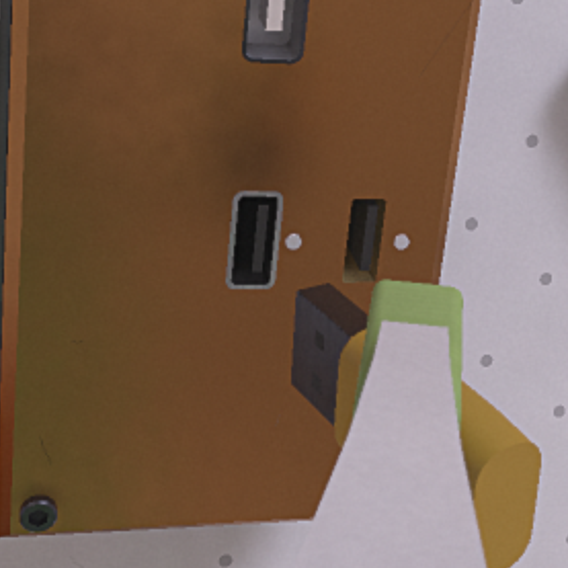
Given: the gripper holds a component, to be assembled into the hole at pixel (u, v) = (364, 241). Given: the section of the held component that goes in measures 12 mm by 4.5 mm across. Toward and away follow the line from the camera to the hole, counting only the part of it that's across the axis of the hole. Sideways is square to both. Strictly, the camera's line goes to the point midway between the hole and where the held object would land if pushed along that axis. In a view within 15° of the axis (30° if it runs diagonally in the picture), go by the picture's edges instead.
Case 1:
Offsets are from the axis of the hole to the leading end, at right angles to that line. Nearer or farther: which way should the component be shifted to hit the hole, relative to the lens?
Farther
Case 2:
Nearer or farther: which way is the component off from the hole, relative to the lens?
Nearer
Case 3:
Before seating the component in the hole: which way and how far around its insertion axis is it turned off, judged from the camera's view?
counterclockwise 3°
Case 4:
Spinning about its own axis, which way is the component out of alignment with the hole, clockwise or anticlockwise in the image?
It's out anticlockwise.
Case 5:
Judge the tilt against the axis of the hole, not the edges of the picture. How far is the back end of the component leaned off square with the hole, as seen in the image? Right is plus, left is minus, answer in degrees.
17°
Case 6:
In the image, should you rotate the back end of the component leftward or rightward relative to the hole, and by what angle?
Leftward, 17°
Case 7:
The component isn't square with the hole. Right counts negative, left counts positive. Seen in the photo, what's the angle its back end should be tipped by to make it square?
17°
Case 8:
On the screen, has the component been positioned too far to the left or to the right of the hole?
It has been positioned too far to the left.
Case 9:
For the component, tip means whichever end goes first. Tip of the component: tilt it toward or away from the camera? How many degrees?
Away, 9°
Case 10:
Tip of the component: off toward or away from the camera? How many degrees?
Toward, 9°
